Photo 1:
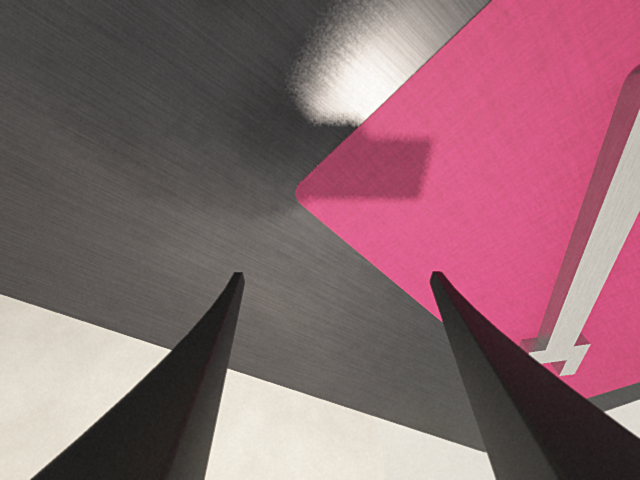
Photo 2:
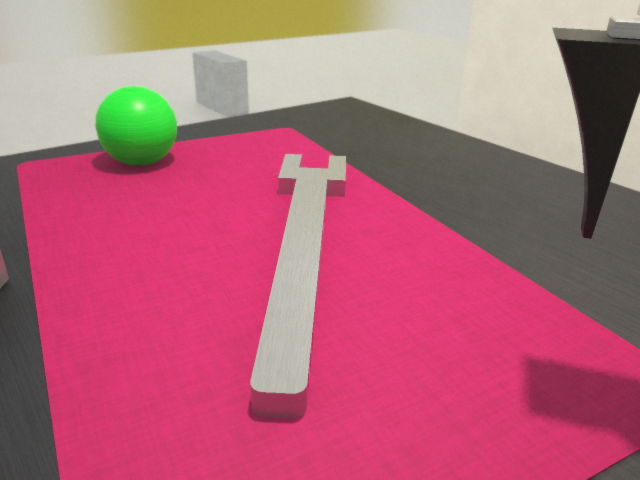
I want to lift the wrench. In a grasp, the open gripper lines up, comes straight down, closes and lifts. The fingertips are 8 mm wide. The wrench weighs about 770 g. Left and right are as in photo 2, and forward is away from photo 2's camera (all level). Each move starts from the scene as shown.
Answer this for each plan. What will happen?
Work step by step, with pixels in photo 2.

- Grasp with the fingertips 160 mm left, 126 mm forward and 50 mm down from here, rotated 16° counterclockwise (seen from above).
Open fingertips: (238, 215) and (369, 219)
Their height above the table: 16 mm
Way in: clear.
Between the pads: nothing. They close 3 mm short of it.
Answer: The fingers miss it, and close on air.

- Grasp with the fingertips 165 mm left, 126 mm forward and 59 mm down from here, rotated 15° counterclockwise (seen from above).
Open fingertips: (231, 227) and (361, 231)
Their height above the table: 7 mm
Way in: clear.
The fingers overlap it by 6 mm from their tips.
Width at the pads: 22 mm
Once gripped, the pads press on it head-on.
Weight: about 770 g
Center of mass: (304, 231), 1 mm horizontally from the middle of where it's gripped
The pads can hold that.
Answer: It's held firmly, and lifts cleanly.

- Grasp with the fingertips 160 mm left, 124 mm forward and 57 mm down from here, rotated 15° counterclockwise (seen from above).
Open fingertips: (239, 226) and (369, 231)
Their height above the table: 9 mm
Way in: clear.
The fingers overlap it by 4 mm from their tips.
Width at the pads: 22 mm
Once gripped, the pads press on it head-on.
Weight: about 770 g
Center of mass: (304, 231), 1 mm horizontally from the middle of where it's gripped
The pads can hold that.
Answer: It's held firmly, and lifts cleanly.
